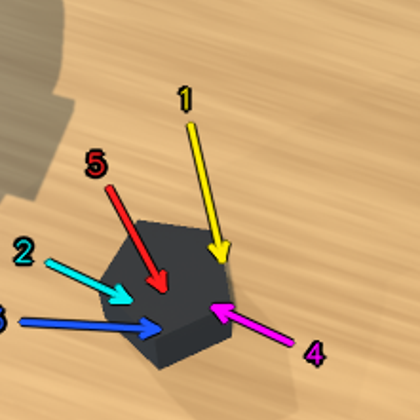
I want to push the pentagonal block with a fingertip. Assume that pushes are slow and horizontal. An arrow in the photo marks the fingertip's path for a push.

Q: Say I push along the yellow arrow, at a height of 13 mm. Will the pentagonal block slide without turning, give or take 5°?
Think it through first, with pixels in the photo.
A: The push goes from (190, 125) to (222, 259).
In the photo, it goes mostly down.
The center of mass is at (169, 292).
The push's line passes right of the center of mass.
Pushing down, right of the center of mass, turns it clockwise.
Answer: No
